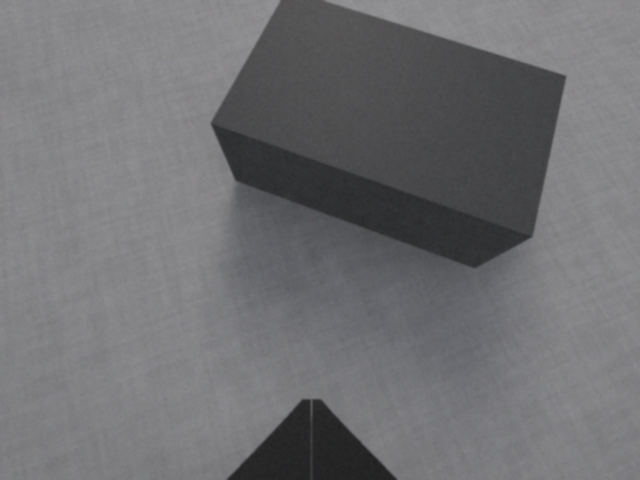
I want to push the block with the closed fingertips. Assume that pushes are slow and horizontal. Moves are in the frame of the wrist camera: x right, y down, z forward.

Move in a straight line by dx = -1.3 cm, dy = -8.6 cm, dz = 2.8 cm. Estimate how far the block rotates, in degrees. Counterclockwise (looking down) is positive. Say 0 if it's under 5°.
-17

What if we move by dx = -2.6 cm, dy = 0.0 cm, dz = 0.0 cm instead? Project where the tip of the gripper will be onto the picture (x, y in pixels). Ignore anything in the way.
(229, 406)

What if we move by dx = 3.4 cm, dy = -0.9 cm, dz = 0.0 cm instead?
(419, 378)
